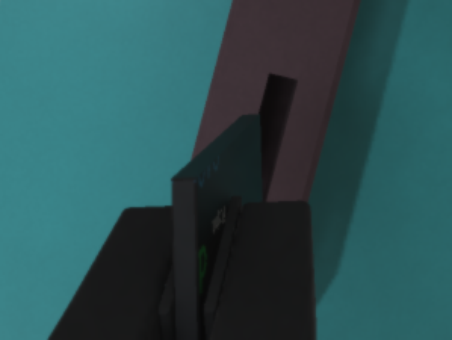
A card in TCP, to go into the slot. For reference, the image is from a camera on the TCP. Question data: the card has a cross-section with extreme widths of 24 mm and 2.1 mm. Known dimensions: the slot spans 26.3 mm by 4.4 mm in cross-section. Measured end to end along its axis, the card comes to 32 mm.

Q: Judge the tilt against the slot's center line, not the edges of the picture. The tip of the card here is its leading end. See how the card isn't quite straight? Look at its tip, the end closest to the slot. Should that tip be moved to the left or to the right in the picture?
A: Left
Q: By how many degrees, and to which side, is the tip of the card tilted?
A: 7.0° to the right
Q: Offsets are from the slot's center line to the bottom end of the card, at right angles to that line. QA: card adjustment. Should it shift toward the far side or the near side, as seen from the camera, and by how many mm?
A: Far side, 3 mm
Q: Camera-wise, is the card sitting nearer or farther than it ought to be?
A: nearer
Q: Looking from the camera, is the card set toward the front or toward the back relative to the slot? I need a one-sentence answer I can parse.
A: It is set toward the front.
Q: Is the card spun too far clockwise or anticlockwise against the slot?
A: anticlockwise
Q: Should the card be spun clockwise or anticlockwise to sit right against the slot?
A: clockwise
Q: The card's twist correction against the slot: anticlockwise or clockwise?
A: The twist correction is clockwise.
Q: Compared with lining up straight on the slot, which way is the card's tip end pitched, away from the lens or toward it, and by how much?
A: Away from the lens, 6.1°
